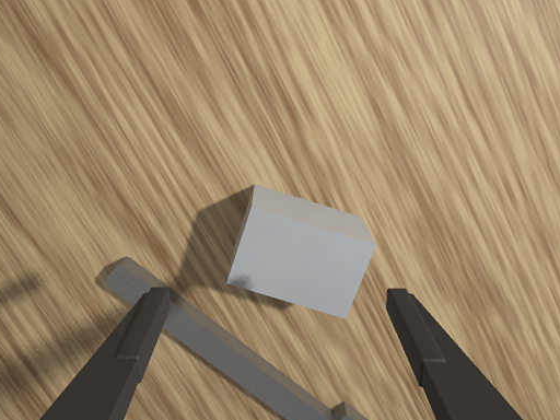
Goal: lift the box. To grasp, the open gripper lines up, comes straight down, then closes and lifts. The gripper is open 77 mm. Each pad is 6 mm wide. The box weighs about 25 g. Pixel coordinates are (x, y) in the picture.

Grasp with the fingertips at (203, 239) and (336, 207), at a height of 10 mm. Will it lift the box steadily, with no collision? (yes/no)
no
